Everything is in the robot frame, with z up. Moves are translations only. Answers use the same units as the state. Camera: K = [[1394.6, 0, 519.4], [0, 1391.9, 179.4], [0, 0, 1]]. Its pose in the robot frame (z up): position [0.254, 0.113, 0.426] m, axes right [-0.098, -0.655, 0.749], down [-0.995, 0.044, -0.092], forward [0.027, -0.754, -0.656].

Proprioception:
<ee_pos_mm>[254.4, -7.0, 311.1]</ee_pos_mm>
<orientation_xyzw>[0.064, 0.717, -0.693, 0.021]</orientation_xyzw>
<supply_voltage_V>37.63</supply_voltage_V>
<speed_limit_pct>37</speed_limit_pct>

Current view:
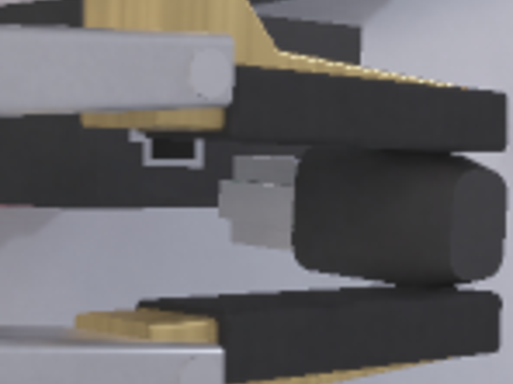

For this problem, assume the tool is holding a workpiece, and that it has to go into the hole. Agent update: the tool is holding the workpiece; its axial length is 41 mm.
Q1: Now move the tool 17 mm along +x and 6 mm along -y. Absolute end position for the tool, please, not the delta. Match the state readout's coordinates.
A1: [271.4, -13.0, 311.1]
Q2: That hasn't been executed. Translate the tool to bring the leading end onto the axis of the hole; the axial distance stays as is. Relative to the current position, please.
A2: [11.5, 5.5, 1.3]
